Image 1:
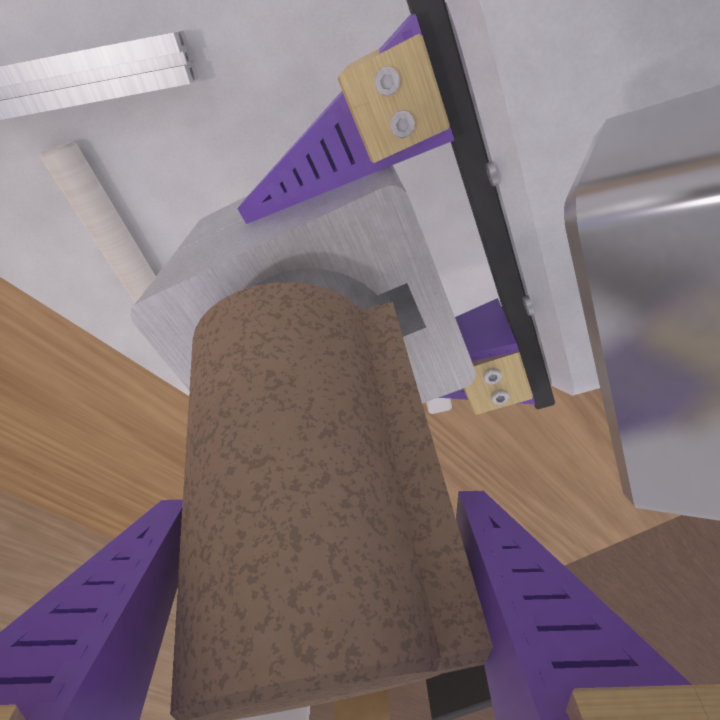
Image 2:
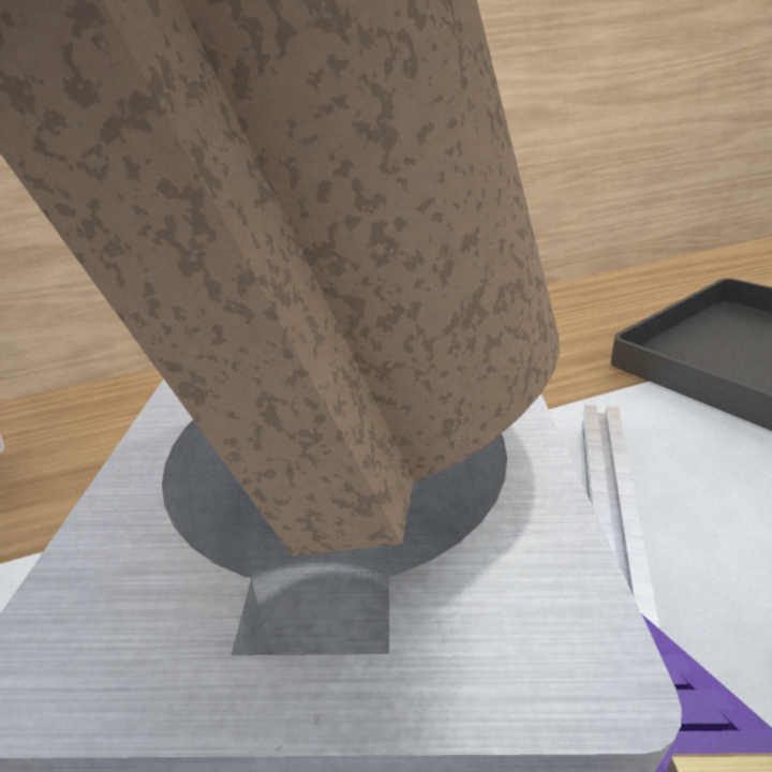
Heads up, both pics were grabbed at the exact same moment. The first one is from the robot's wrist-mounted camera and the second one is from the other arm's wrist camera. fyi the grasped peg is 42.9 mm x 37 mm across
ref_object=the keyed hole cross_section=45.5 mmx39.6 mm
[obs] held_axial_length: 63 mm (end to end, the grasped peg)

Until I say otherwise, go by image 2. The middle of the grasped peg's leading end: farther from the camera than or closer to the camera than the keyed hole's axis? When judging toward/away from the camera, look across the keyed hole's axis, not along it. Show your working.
Image 2: leading end at (398, 384), keyed hole at (337, 442)
Image 1: leading end at (284, 342), keyed hole at (313, 348)
Let g be the gap along the axis, d the offset away from image 2's camera, and s the offset to the right in image 2
s ≈ 7.6 mm
In image 2 it looks 6.0 mm out along the axis: 0.78 g + 0.62 d - 0.05 s = 6.0
In image 1 it looks -6.3 mm across the axis (right is positive): -0.83 d - 0.56 s = -6.3
Solving: g = 6.2 mm, d = 2.5 mm
Answer: farther
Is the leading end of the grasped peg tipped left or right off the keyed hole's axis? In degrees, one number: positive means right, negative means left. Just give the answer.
+20
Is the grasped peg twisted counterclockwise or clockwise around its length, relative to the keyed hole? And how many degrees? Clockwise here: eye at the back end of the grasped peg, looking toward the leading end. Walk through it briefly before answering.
Across its leading end, its midline runs from (276, 412) to (548, 349)
Matched to the keyed hole, that would run from (269, 427) to (543, 336)
So it's rolled about 10° clockwise
Answer: clockwise, 10°
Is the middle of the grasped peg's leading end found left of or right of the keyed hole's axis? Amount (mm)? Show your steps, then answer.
Leading end at (398, 384), keyed hole at (337, 442)
Gap along the axis ≈ 6.1 mm
Pushed straight in, it lands at (399, 426)
Its miss has a component of 62.3 px right
Scale that way ≈ 8.23 px/mm
Offset = 62.3 / 8.23 = 7.6 mm
Answer: right, 7.6 mm
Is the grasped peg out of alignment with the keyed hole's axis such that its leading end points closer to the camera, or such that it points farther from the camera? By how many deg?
closer, 3°
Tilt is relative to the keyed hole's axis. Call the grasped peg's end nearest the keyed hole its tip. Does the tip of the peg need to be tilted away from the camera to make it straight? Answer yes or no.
yes
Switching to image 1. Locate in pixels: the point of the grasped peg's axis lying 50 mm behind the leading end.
(307, 594)
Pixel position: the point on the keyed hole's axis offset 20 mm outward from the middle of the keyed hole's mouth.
(309, 402)
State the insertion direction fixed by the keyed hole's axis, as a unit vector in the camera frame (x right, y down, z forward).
[-0.05, -0.55, 0.83]
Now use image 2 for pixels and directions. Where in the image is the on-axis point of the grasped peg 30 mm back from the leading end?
(278, 115)
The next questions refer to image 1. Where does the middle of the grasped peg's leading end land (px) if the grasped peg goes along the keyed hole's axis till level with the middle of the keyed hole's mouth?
(286, 328)
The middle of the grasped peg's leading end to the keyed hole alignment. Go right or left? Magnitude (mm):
right, 6.6 mm
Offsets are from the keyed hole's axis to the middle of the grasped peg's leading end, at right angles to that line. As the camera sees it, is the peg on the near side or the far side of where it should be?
the near side
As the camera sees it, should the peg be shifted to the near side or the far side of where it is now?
the far side
